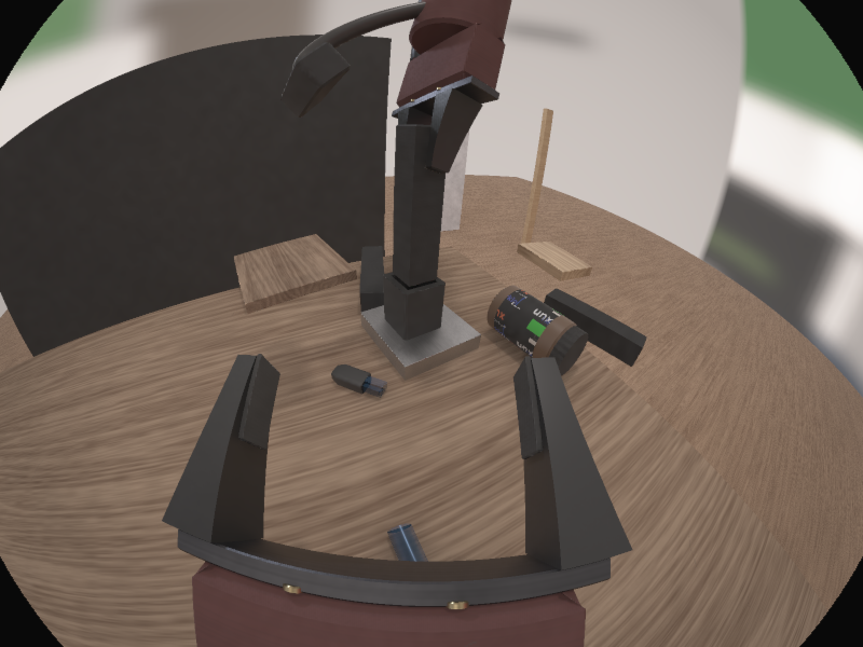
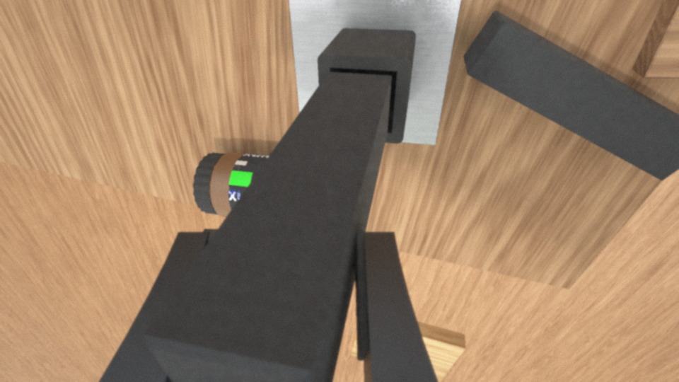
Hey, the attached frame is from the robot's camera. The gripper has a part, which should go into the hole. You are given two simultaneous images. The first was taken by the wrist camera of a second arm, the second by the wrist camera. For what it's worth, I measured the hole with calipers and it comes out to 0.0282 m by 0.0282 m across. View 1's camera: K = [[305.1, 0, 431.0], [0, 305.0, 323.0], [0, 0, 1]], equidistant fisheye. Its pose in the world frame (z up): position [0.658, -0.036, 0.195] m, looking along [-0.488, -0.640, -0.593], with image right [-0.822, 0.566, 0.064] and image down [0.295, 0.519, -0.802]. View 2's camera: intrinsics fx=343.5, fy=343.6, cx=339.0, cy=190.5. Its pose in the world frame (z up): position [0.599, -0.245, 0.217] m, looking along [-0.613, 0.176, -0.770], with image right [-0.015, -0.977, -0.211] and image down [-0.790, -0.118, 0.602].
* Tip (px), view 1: (414,277)
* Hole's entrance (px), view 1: (413,278)
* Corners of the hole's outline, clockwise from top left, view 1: (390,275), (419,268), (437,281), (408,290)
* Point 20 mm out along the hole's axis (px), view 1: (414,256)
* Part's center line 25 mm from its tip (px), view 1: (415,249)
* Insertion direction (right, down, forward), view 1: [-0.06, 0.80, 0.59]
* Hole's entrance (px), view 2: (362,101)
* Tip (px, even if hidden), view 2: (359,103)
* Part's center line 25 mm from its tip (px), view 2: (348,129)
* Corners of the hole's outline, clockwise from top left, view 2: (329,67), (397,71), (391,133), (331,128)
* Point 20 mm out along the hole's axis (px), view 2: (353,122)
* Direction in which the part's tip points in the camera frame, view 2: [0.21, -0.60, 0.77]
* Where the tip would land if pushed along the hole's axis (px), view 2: (359,101)
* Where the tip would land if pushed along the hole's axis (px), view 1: (414,279)

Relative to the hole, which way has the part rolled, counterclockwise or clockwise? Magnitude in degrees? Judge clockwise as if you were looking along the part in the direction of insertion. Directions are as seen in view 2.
0°

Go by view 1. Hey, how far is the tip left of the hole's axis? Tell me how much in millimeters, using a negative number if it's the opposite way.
-0.5

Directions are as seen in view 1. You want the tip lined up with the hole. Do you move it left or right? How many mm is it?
0.5 mm left

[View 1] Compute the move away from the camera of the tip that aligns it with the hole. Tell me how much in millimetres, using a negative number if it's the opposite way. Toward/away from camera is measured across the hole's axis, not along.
0.9
